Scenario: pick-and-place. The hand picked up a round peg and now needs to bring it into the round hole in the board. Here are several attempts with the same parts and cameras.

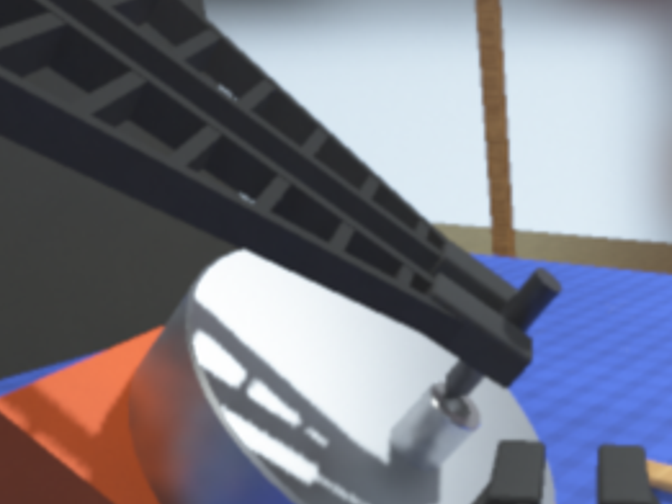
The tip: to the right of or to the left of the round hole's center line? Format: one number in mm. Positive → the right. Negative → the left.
-2.4
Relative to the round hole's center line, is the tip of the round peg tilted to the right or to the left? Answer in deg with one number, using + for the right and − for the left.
2
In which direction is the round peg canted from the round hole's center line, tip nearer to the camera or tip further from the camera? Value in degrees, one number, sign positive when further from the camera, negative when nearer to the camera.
1
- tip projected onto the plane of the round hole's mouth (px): (447, 396)
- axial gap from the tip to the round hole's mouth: 0.2 mm

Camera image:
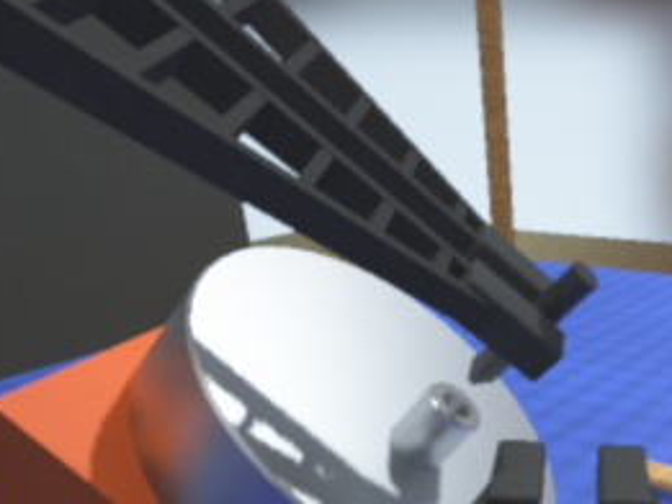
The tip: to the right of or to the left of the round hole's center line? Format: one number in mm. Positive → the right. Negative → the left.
-1.2
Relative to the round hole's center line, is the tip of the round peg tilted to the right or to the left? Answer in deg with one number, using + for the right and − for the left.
-3
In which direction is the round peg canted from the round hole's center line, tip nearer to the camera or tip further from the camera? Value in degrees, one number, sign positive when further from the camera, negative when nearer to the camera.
3
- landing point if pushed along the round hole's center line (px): (452, 401)
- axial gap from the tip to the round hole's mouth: 6.2 mm

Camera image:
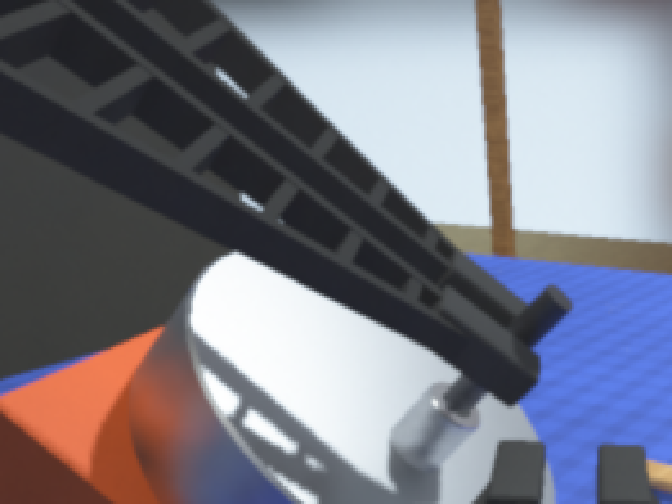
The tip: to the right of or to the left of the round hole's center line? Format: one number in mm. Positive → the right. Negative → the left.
-0.5
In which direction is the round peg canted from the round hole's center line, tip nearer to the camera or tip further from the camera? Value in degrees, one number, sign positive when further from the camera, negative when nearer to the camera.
2
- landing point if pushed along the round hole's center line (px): (446, 412)
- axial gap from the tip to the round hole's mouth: 1.0 mm

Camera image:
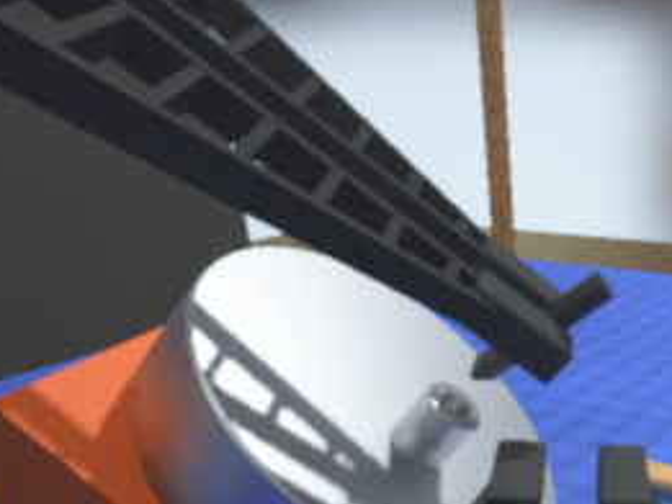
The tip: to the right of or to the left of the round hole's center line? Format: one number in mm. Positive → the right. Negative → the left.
-1.6
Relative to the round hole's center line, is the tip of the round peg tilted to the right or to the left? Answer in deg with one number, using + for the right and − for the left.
-10
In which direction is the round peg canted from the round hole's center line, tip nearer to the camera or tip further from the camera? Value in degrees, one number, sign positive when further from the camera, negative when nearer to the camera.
-3
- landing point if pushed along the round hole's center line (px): (453, 396)
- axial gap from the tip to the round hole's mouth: 6.1 mm

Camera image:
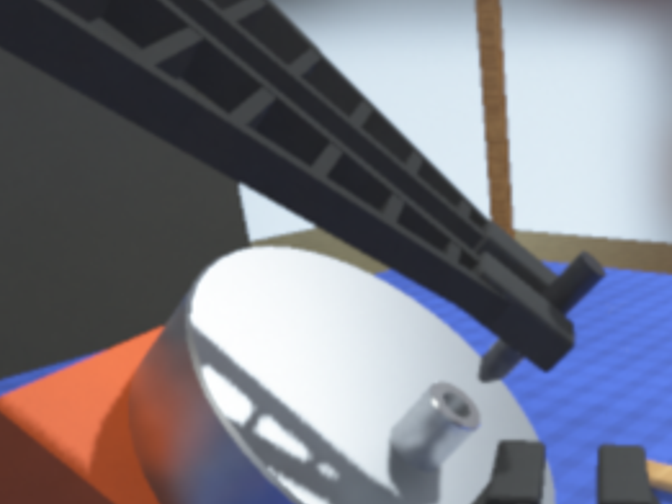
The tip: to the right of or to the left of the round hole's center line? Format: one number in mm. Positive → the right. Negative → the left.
0.0
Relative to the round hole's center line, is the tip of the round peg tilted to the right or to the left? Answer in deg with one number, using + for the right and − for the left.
0
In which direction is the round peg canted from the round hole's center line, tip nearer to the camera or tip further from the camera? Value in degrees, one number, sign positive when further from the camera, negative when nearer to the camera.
0
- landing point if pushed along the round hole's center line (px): (457, 404)
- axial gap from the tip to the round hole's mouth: 7.7 mm

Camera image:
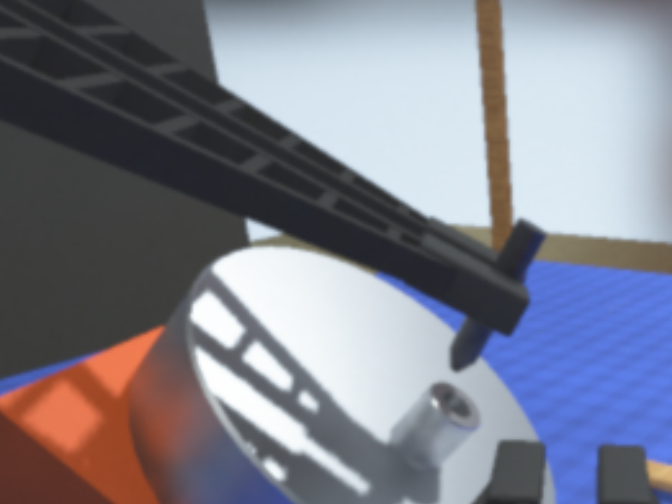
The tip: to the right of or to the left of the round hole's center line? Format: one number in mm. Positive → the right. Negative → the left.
-5.0
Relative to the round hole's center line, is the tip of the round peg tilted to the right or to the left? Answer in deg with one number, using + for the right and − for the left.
14
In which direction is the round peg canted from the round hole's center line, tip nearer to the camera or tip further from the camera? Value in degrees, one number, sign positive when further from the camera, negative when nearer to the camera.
-6
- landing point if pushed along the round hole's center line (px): (442, 383)
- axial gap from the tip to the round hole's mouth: 4.0 mm

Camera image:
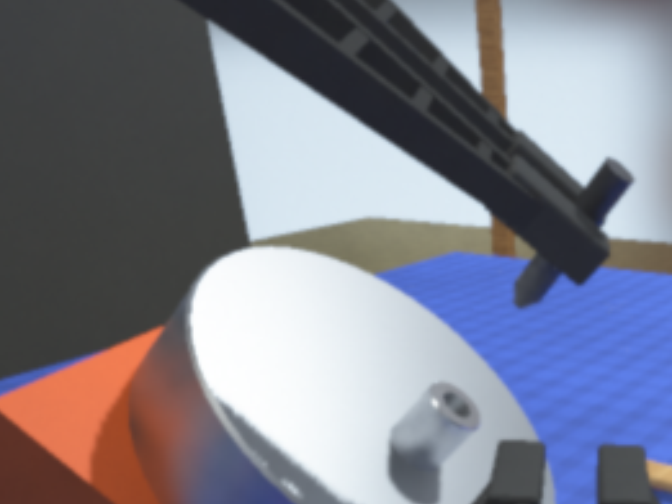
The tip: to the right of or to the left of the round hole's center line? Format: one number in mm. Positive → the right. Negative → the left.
-4.8
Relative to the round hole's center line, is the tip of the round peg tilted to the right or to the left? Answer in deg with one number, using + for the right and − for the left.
5
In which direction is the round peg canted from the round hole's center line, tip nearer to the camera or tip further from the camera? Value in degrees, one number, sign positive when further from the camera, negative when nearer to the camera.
7
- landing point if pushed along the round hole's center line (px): (444, 382)
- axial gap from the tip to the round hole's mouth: 22.7 mm

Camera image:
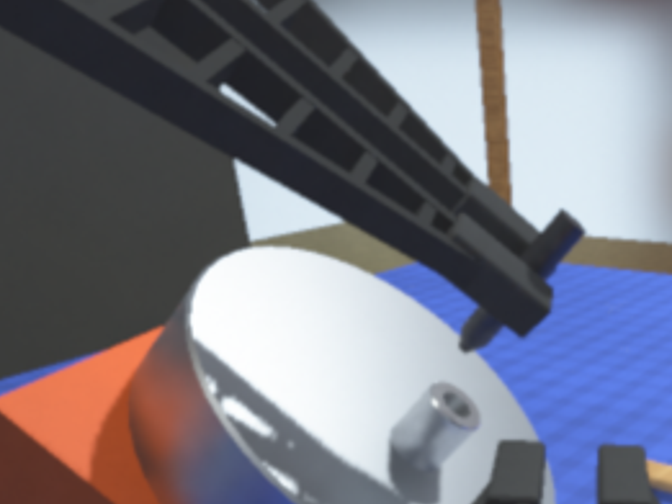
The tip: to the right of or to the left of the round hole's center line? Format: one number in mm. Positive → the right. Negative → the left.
-6.4
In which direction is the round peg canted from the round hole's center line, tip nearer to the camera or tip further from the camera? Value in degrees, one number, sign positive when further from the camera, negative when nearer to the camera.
-6
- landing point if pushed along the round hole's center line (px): (430, 384)
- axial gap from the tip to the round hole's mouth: 10.3 mm
